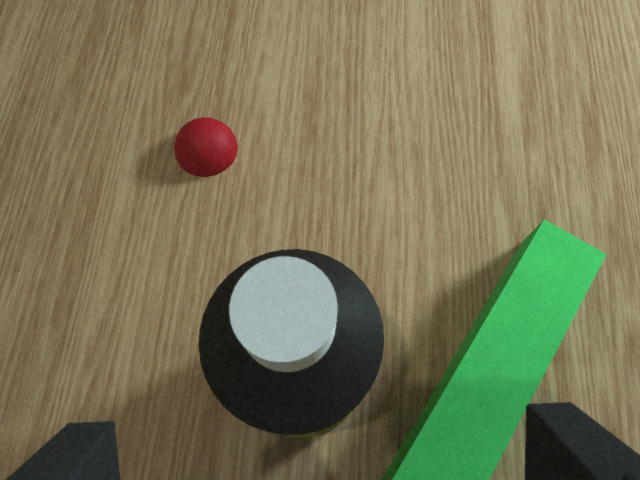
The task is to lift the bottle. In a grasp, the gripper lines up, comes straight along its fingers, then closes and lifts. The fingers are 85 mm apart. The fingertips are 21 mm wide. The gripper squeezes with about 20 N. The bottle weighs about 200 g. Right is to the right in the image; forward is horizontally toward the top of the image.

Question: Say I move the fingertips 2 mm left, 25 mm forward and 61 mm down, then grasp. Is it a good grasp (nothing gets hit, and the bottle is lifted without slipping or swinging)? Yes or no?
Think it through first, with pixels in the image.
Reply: Open fingertips: [189, 379] and [442, 369]
Their height above the table: 76 mm
Way in: clear.
The fingers overlap it by 25 mm from their tips.
Width at the pads: 59 mm
Once gripped, the pads press on it about 10° from head-on.
Weight: about 200 g
Center of mass: [296, 353]
The pads can hold that.
Answer: Yes
